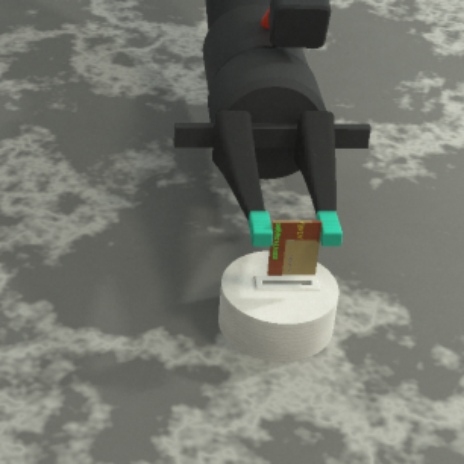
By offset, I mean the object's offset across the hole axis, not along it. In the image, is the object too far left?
No

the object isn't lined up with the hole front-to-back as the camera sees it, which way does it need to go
back, away from the camera
